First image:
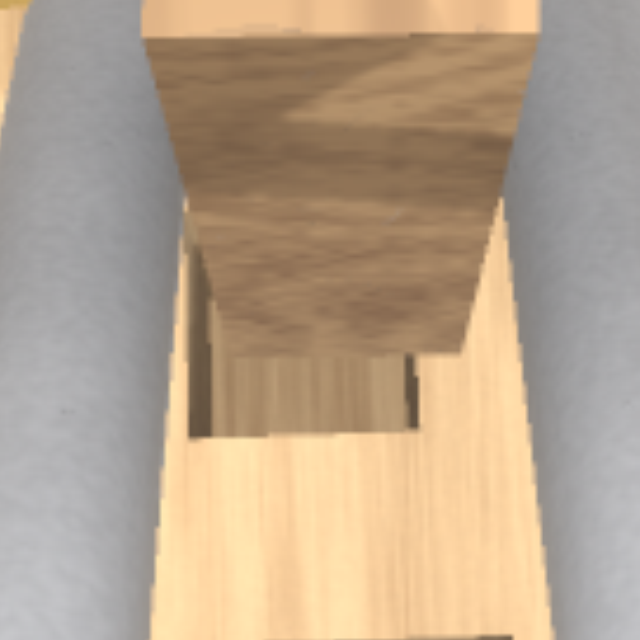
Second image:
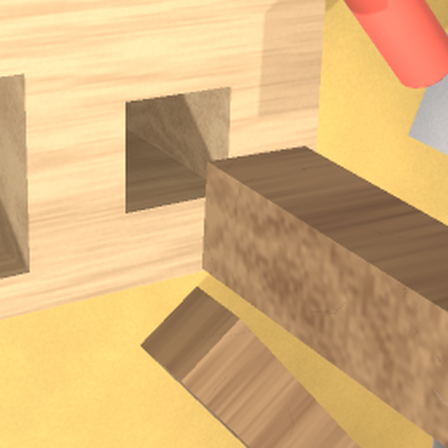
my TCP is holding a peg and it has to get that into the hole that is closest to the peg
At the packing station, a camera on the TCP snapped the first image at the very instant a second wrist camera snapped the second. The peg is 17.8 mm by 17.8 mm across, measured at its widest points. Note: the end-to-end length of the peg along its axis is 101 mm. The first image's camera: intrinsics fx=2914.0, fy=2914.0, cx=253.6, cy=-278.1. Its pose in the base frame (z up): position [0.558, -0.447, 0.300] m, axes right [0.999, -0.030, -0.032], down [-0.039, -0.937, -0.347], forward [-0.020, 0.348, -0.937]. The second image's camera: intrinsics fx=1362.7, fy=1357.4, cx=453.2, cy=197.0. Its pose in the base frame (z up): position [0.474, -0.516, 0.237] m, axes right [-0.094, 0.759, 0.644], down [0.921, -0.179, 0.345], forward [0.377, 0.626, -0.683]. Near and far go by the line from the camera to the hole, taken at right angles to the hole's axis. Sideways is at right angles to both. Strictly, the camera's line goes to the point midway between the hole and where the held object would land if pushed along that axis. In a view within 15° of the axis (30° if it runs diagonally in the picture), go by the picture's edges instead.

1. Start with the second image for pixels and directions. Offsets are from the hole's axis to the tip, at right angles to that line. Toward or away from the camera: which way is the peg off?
Away from the camera
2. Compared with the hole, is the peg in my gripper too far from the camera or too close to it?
It's too far from the camera.
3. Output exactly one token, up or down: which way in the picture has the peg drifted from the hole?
down
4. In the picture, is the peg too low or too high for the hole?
It's too low in the picture.
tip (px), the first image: (344, 241)
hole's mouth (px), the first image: (300, 318)
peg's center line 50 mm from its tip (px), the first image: (341, 97)
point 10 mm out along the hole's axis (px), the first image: (298, 299)
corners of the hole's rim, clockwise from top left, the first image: (183, 208), (409, 200), (420, 431), (188, 439)
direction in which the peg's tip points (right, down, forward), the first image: [0.03, 0.35, 0.94]
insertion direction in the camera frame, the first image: [0.03, 0.35, 0.94]
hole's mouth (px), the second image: (178, 149)
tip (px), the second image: (254, 206)
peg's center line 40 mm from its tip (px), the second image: (413, 308)
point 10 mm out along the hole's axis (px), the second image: (210, 169)
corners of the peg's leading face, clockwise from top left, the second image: (207, 161), (305, 145), (297, 247), (201, 268)
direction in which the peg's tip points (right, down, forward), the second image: [-0.64, -0.35, 0.68]
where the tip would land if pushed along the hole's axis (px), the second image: (194, 168)
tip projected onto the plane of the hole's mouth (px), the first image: (344, 280)
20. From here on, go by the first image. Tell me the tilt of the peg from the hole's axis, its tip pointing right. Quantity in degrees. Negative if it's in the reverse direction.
0
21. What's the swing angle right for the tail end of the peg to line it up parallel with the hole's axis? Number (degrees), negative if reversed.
0
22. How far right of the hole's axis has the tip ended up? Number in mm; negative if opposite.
3.8
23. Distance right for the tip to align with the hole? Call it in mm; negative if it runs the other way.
-3.8
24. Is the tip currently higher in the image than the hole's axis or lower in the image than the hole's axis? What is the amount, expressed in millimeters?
higher, 3.1 mm
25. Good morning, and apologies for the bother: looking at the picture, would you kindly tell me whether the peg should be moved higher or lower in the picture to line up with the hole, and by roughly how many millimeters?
Lower, by 3.1 mm
